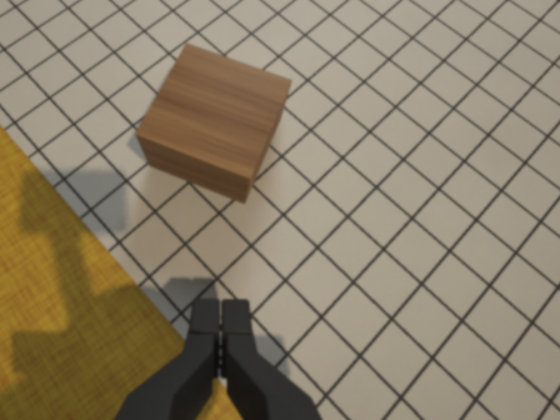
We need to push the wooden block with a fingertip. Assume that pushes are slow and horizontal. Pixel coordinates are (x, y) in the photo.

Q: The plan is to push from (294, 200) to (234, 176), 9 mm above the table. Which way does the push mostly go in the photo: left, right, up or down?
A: left

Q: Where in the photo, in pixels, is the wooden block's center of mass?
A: (216, 125)

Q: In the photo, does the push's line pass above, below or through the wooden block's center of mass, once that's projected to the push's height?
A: Below it

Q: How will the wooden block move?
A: It slides, and turns clockwise by about 20° (seen from above).
